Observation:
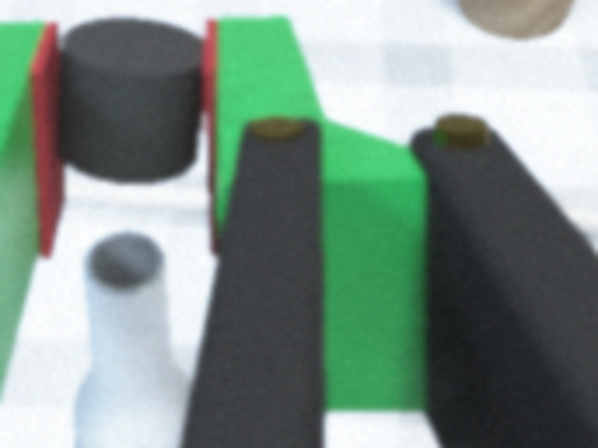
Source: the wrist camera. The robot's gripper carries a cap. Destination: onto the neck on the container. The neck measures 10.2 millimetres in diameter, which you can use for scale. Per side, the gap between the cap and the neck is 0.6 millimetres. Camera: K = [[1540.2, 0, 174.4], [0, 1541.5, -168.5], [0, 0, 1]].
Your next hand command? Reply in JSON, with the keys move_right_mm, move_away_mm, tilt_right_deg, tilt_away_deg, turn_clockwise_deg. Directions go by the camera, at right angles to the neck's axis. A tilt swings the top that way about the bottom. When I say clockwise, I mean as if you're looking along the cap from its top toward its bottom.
{"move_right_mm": -1.3, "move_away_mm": 7.4, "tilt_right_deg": -9, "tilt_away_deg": -16, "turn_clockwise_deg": 0}

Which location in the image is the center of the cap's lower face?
[126, 151]

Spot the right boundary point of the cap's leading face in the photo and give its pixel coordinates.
[198, 155]

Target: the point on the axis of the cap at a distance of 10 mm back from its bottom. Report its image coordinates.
[134, 64]

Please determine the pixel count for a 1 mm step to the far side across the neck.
6.4

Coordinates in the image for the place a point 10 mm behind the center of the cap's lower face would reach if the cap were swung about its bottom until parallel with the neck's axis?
[120, 79]

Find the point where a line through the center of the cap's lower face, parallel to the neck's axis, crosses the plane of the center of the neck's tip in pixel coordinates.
[138, 308]
